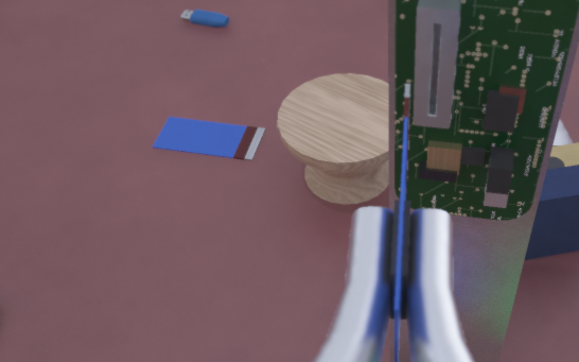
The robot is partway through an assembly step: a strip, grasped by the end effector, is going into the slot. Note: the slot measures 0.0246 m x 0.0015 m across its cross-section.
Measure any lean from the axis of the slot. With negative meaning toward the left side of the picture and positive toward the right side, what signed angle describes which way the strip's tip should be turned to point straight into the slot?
+5.9°
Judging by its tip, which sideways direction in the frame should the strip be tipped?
Right
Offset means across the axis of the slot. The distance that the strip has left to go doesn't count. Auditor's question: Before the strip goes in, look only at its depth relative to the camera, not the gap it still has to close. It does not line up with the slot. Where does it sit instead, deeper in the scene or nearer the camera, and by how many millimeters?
Deeper in the scene, 4 mm
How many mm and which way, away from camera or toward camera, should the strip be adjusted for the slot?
4 mm toward the camera.
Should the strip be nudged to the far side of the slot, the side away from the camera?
No
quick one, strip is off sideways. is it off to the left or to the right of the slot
to the left
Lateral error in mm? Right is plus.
-4 mm
